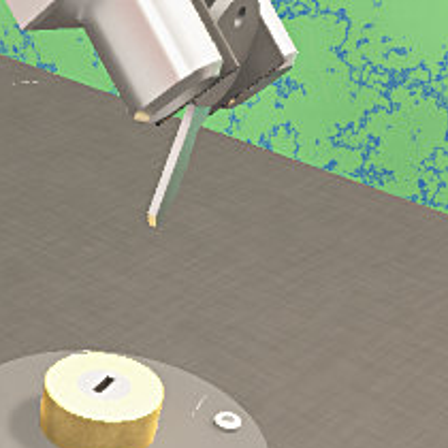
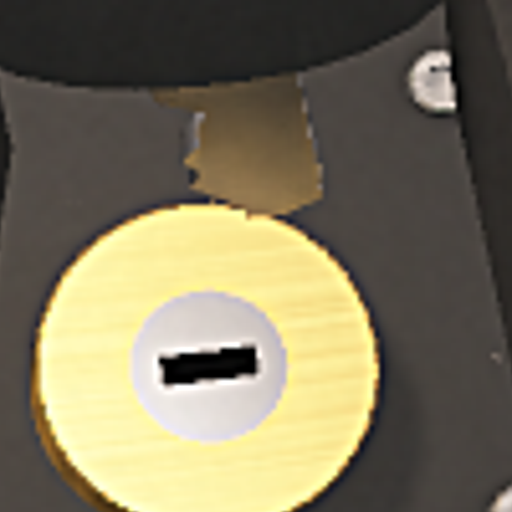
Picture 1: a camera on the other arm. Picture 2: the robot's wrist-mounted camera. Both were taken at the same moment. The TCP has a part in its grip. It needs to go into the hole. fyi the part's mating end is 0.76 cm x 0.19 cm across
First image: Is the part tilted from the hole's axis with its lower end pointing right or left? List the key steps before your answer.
Lower end at (154, 225)
30 mm back along its center line: (205, 90)
If it were straight, that would be at (181, 93)
The difference has a component of 23.7 px right
At about 4.93 px/mm, that's 23.7 / 4.93 = 4.8 mm
Its tail end leans asin(4.8 / 30) = 9° that way, so its lower end points left
So: left
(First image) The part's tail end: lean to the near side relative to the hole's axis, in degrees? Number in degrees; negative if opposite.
-10
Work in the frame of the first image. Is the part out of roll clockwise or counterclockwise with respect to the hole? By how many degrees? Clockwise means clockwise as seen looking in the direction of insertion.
clockwise, 3°
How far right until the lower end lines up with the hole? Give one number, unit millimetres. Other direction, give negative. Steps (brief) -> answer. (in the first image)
Lower end at (154, 225), hole at (104, 384)
Gap along the axis ≈ 45.2 mm
Pushed straight in, it lands at (122, 388)
Its miss has a component of 18.8 px right
Scale that way ≈ 4.06 px/mm
Offset = 18.8 / 4.06 = 4.6 mm
So: -4.6
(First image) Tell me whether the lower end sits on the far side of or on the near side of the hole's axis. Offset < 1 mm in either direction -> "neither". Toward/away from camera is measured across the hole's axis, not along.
neither
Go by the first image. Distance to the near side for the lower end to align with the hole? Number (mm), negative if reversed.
-0.5
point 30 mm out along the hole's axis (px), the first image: (123, 280)
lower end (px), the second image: (264, 203)
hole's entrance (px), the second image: (209, 365)
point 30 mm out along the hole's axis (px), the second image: (260, 307)
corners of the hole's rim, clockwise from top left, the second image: (158, 356), (255, 345), (259, 374), (162, 386)
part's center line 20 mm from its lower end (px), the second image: (233, 102)
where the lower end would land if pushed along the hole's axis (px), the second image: (186, 318)
